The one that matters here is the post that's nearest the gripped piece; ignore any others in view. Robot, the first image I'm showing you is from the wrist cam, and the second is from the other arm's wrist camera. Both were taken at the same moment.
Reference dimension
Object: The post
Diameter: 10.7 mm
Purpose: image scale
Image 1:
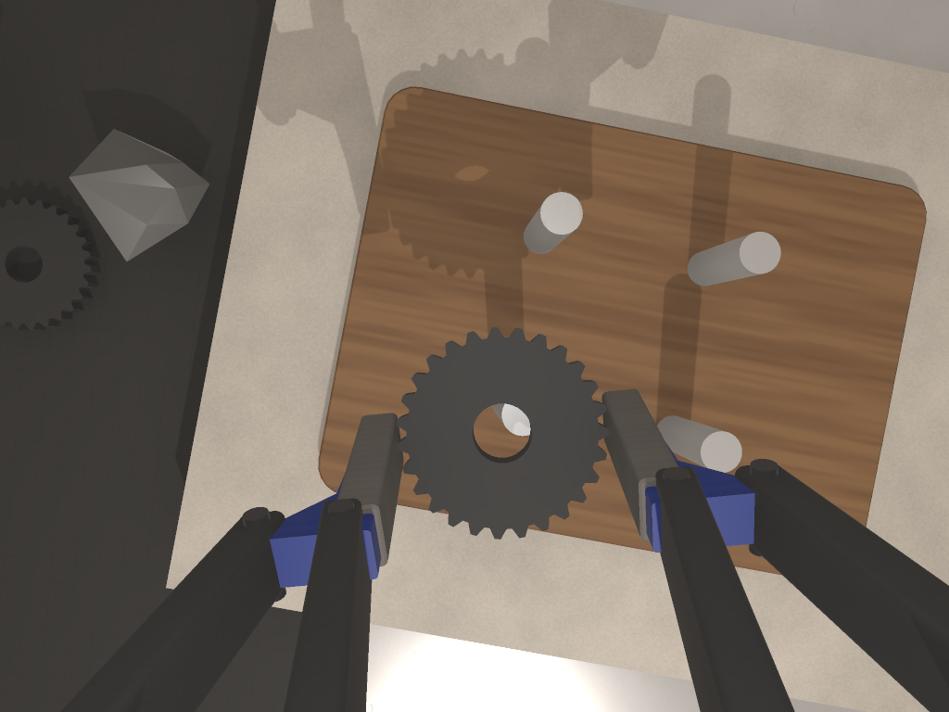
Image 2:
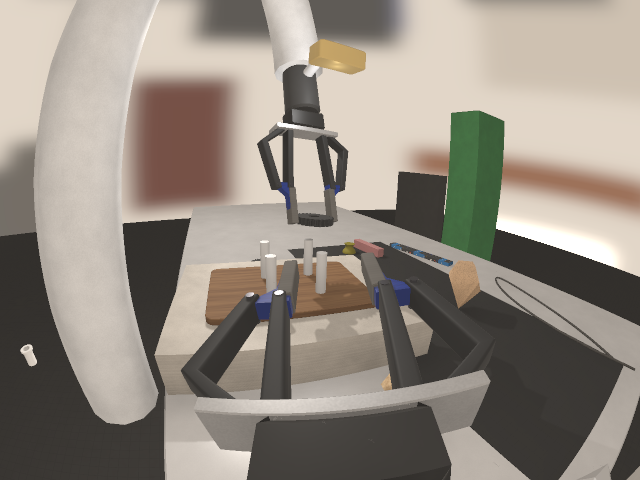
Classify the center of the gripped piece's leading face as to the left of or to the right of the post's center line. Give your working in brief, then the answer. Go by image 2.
Leading end at [313, 223], post at [308, 239]
Gap along the axis ≈ 18.8 mm
Pushed straight on, it lands at [313, 238]
Its miss has a component of 4.5 px to the right
Scale that way ≈ 0.85 px/mm
Offset = 4.5 / 0.85 = 5.3 mm
Final answer: Right
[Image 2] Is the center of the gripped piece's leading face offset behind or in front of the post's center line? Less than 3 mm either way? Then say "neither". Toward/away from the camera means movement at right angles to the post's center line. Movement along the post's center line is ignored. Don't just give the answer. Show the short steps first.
Leading end at [313, 223], post at [308, 239]
Gap along the axis ≈ 18.8 mm
Pushed straight on, it lands at [313, 238]
Its miss has a component of 1.0 px away from the viewer
Scale that way ≈ 0.22 px/mm
Offset = 1.0 / 0.22 = 4.5 mm
Final answer: Behind
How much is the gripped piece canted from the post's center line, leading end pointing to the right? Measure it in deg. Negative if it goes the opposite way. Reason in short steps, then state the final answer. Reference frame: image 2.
Leading end at [313, 223]
10 mm back along its center line: [314, 214]
If it were straight, that would be at [313, 214]
The difference has a component of 0.5 px to the right
At about 0.86 px/mm, that's 0.5 / 0.86 = 0.6 mm
Its tail end leans asin(0.6 / 10) = 3° that way, so its leading end points to the left
Final answer: -3
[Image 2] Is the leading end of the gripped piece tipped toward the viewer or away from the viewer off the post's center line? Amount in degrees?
2° toward
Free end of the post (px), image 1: [522, 414]
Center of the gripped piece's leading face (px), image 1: [501, 429]
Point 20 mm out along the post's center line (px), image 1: [531, 422]
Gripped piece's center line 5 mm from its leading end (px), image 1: [502, 431]
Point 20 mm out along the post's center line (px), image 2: [308, 222]
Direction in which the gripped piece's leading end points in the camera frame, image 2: [-0.08, 0.97, 0.23]
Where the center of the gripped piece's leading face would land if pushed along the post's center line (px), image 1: [496, 421]
